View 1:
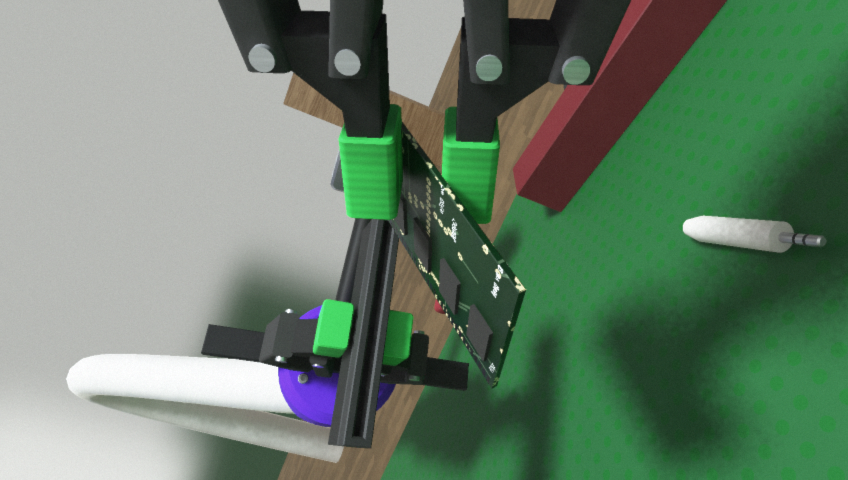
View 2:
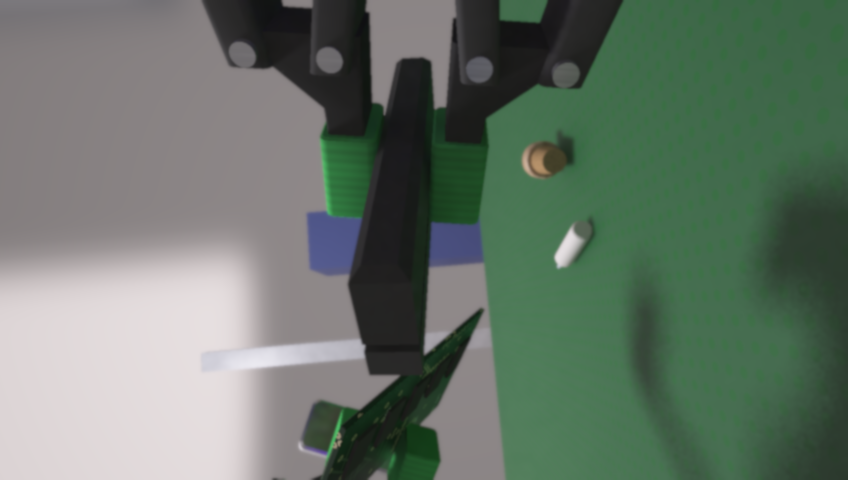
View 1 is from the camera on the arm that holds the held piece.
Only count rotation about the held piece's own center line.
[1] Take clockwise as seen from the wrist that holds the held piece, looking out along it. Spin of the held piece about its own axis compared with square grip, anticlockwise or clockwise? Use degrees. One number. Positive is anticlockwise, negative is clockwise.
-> 31

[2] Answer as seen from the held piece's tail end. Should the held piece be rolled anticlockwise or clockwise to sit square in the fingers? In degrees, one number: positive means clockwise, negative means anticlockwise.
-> 31

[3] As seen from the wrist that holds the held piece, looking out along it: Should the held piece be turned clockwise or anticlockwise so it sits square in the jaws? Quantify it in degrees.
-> 31 degrees clockwise
